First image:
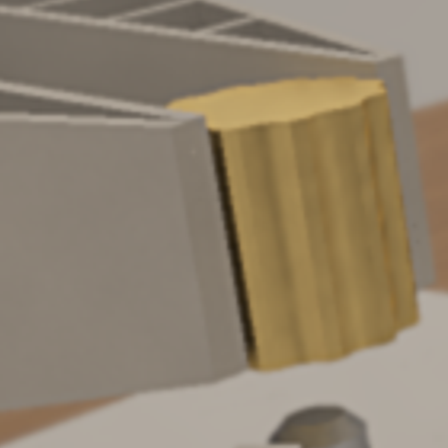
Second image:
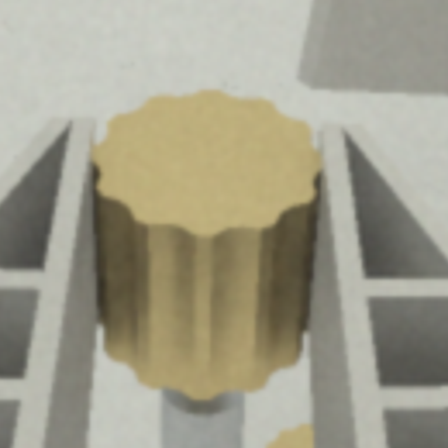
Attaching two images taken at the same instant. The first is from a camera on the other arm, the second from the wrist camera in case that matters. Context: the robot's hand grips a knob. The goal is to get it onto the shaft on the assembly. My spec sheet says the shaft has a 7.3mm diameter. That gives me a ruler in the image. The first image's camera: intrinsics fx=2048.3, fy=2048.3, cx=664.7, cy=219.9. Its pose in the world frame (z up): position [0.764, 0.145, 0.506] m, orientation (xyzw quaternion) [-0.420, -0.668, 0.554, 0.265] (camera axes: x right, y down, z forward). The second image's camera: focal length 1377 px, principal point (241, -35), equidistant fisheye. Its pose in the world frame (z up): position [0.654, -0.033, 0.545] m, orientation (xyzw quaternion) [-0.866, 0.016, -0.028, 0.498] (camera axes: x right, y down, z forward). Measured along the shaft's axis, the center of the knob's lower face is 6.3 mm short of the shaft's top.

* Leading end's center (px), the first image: (301, 332)
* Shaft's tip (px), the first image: (314, 415)
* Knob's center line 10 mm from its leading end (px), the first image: (279, 198)
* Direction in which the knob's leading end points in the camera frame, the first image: [0.11, 0.96, 0.25]
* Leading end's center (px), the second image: (204, 320)
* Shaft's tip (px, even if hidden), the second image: (203, 372)
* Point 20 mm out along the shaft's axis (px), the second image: (207, 191)
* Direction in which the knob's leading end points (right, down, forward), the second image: [-0.03, 0.86, 0.50]
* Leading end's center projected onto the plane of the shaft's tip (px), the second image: (203, 372)
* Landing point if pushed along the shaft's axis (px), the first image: (314, 415)
